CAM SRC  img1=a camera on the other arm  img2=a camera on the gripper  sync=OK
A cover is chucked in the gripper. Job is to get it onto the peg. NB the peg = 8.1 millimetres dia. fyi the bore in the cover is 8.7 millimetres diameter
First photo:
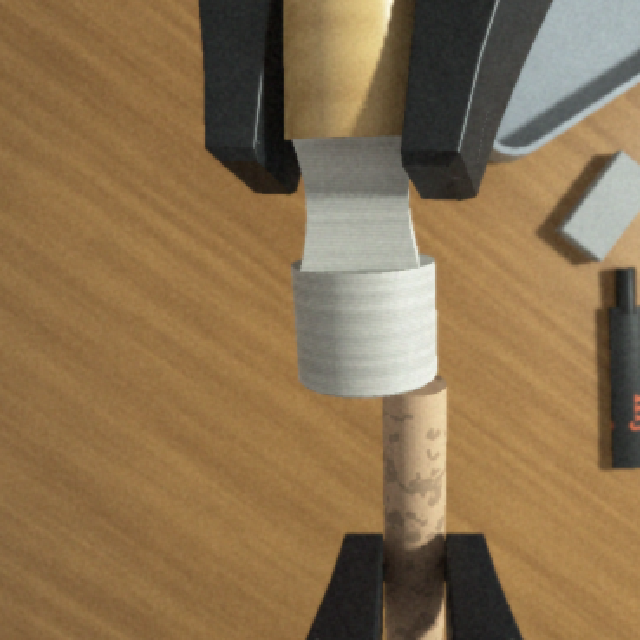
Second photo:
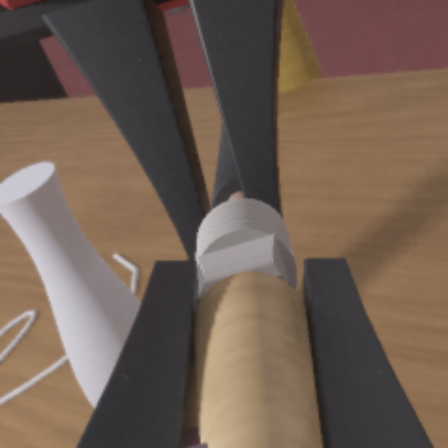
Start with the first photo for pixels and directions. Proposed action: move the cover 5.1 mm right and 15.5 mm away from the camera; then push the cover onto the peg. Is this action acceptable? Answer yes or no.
No. Tilt the cover's tail end 3.4° towards the camera, pivoting on its leading end. Then make that move, and guide it straight on.

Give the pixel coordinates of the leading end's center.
(368, 375)

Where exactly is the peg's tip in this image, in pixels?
(414, 383)

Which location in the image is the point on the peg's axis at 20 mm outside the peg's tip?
(414, 224)

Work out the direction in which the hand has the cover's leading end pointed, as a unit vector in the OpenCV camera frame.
[0.03, 0.97, 0.22]

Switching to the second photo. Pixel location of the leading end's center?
(243, 241)

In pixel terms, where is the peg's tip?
(243, 322)

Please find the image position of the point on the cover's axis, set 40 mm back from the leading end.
(258, 418)

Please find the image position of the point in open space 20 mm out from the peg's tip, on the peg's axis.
(242, 395)

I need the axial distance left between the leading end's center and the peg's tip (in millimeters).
7.4 mm

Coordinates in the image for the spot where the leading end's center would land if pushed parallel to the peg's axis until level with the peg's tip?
(243, 224)

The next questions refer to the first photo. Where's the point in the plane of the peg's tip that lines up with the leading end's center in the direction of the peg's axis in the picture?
(369, 441)

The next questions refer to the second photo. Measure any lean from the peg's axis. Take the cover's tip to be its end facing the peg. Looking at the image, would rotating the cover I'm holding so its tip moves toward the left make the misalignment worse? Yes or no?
Yes
